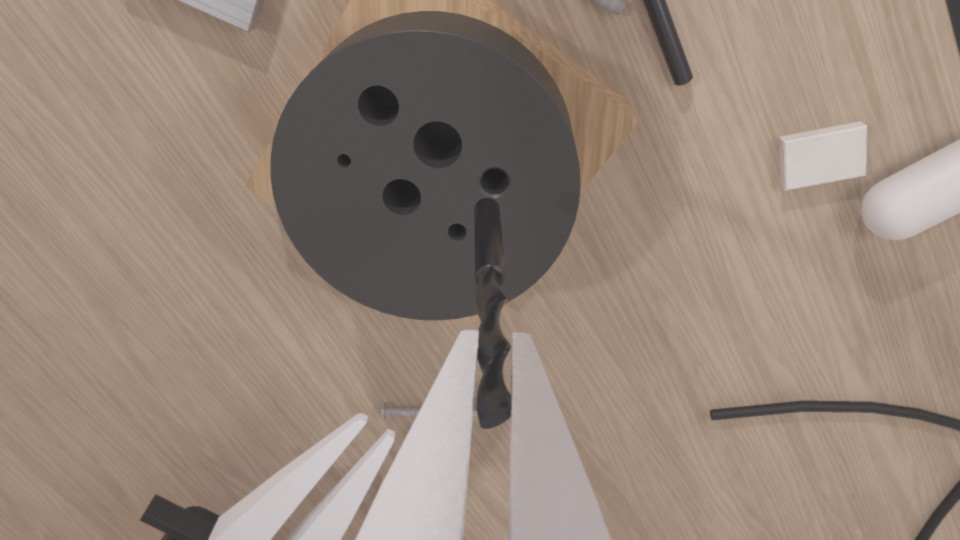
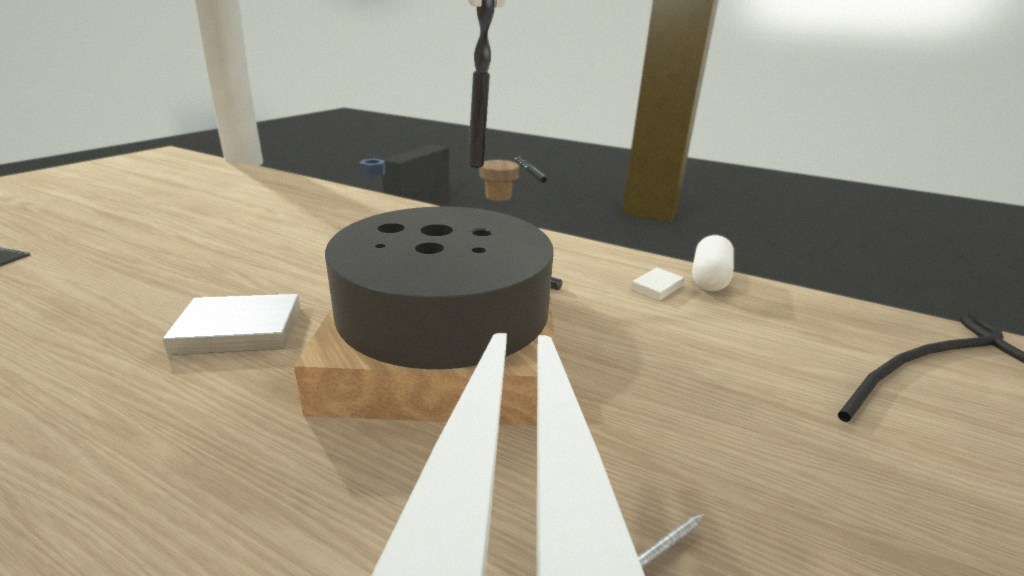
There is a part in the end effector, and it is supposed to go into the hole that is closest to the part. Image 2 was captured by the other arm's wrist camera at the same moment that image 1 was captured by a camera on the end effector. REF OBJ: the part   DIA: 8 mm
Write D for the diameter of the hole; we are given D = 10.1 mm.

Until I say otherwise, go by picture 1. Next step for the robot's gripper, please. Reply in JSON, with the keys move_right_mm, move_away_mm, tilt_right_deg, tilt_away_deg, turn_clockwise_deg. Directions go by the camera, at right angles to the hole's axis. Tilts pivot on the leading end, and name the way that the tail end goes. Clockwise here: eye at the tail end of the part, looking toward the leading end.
{"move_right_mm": 1.8, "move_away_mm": 4.8, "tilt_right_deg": -3, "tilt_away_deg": 0, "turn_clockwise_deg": 0}
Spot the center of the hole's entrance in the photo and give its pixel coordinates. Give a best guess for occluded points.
(494, 182)
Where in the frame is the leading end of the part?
(486, 208)
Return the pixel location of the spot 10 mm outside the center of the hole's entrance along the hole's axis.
(493, 193)
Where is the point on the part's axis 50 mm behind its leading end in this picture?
(490, 290)
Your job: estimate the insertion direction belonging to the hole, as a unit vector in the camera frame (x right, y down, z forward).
[0.04, -0.47, 0.88]
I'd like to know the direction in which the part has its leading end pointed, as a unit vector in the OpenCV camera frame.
[-0.01, -0.48, 0.88]
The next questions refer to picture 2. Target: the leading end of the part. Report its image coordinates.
(475, 166)
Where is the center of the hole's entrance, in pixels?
(482, 232)
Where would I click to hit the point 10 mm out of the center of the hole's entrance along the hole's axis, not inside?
(482, 214)
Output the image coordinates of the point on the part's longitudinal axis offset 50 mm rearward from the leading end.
(482, 58)
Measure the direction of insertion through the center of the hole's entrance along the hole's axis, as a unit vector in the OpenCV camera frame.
[-0.04, 0.88, 0.47]
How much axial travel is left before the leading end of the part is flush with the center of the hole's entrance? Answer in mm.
34 mm
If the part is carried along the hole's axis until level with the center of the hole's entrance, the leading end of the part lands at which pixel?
(475, 229)
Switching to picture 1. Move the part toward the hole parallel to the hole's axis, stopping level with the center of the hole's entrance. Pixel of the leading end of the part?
(490, 169)
